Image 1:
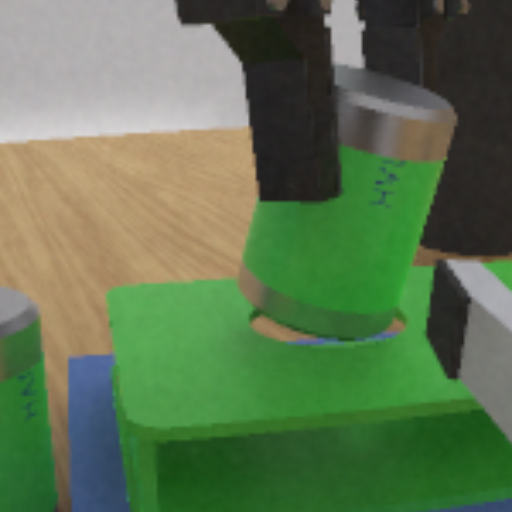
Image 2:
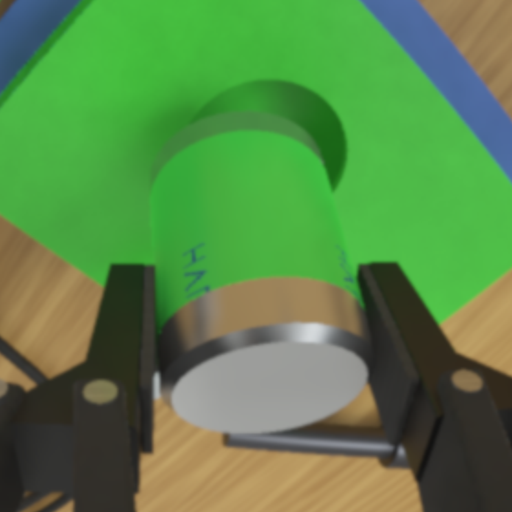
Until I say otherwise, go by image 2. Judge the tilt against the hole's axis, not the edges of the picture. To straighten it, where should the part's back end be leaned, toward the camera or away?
It should be leaned toward the camera.

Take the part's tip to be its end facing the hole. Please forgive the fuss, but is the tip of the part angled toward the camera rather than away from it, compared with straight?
Yes

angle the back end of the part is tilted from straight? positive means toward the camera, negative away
-15°

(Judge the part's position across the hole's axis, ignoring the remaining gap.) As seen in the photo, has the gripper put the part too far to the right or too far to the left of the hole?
It has put it too far to the left.
